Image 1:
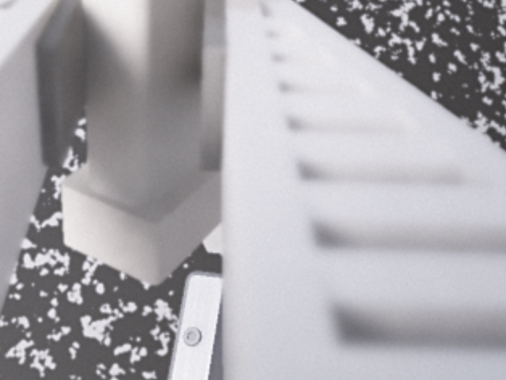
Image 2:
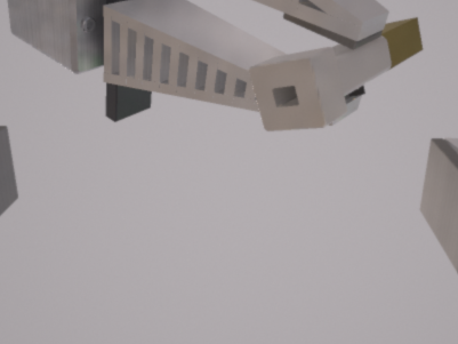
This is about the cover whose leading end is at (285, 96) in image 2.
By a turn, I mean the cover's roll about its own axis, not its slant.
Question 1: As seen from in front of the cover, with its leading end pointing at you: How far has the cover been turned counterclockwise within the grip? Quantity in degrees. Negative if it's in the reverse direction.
+31
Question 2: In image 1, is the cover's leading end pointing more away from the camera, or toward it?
Away
